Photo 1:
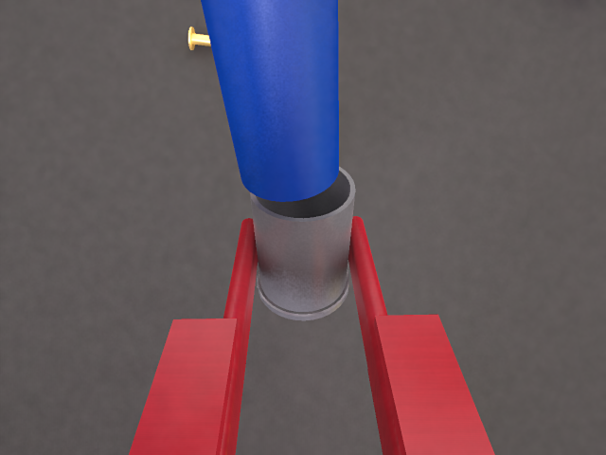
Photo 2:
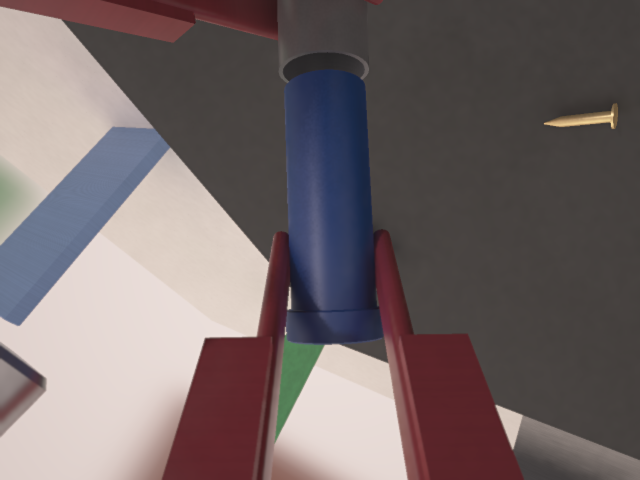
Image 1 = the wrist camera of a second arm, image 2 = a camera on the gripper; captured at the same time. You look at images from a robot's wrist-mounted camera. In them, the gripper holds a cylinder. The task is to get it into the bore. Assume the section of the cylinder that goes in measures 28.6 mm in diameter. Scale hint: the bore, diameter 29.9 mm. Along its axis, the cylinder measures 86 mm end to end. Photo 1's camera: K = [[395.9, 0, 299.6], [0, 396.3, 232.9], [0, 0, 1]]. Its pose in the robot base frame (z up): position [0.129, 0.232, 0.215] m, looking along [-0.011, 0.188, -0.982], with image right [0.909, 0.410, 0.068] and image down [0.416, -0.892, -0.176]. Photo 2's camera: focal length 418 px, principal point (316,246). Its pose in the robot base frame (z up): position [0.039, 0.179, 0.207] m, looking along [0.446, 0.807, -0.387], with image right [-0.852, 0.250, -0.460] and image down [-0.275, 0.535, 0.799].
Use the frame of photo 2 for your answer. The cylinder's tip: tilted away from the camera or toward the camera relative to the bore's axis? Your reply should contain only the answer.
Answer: Away
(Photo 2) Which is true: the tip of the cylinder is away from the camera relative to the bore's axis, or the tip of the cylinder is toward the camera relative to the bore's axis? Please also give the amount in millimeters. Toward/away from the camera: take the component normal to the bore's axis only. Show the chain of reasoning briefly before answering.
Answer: Photo 2: tip at (324,90), bore at (323,72)
Photo 1: tip at (289,169), bore at (302,186)
Let g be the gap along the axis, d the offset away from photo 2's camera, and s the offset to the right in photo 2
s ≈ 0.3 mm
In photo 2 it looks 6.0 mm out along the axis: 0.91 g + 0.41 d = 6.0
In photo 1 it looks -3.6 mm across the axis (right is positive): 0.69 d - 0.72 s = -3.6
Solving: g = 8.8 mm, d = -4.9 mm
Final answer: 4.9 mm toward
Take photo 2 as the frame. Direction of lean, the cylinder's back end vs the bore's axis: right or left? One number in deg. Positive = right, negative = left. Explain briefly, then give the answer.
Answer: Tip at (324,90)
50 mm back along its center line: (330,231)
If it were straight, that would be at (327,232)
The difference has a component of 3.1 px right
At about 2.9 px/mm, that's 3.1 / 2.9 = 1.1 mm
Its back end leans asin(1.1 / 50) = 1° that way, so its tip points left
Final answer: 1
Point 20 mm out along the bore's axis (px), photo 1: (301,128)
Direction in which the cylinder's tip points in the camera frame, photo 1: [0.07, 0.70, 0.71]
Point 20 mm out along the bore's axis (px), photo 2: (324,126)
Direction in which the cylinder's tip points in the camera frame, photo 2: [-0.04, -0.99, 0.10]
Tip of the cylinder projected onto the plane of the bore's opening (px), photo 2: (324,66)
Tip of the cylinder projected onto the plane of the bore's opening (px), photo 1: (290,193)
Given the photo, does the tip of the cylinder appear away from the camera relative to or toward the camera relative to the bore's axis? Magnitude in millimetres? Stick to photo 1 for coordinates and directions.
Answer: 3.3 mm toward
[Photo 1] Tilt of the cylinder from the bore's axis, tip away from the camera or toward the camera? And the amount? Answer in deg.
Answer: 2 degrees away
